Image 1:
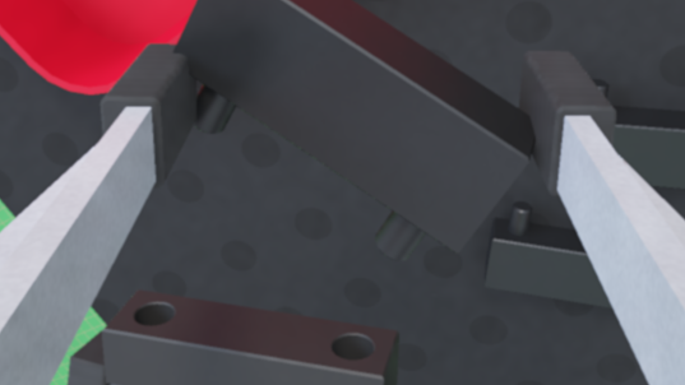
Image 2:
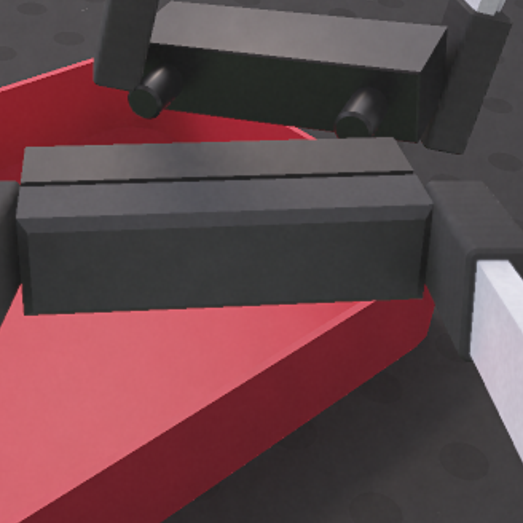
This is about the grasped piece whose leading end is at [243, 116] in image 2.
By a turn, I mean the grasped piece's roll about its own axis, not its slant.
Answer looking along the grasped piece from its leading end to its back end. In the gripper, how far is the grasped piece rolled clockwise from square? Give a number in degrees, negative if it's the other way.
-20

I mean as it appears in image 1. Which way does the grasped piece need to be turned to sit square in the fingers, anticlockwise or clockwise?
anticlockwise

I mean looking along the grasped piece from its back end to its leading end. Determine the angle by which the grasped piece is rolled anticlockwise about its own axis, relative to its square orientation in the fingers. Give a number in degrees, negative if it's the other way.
-20

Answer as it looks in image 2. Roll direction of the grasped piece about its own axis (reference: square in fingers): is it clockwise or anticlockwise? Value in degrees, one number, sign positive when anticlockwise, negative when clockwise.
20

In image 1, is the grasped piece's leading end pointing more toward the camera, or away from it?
away
